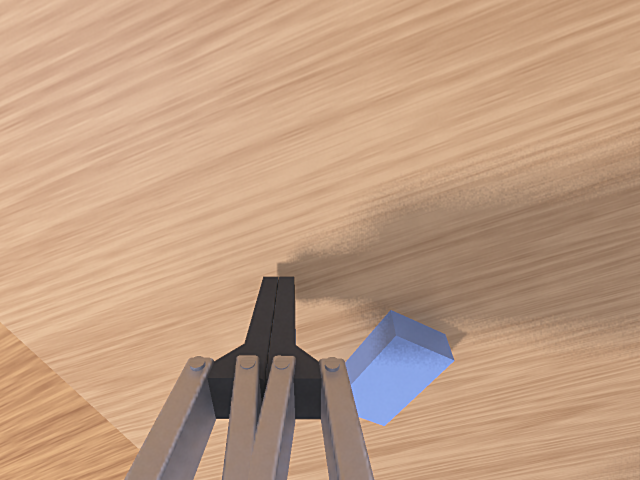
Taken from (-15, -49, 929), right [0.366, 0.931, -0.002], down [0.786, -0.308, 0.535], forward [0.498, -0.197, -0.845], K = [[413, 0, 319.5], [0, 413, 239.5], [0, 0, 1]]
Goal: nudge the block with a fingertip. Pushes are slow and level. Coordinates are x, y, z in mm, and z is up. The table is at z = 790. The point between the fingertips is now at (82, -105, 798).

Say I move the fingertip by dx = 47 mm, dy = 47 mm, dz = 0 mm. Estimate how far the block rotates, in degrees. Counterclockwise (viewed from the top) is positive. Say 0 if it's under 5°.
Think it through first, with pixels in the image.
The push goes from (279, 295) to (419, 341).
In the image, it goes mostly right.
The center of mass is at (387, 371).
The push's line passes above the center of mass.
Pushing right, above the center of mass, turns it clockwise.
Answer: -40

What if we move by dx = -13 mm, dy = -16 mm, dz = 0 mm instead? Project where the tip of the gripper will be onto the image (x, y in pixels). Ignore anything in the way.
(228, 282)
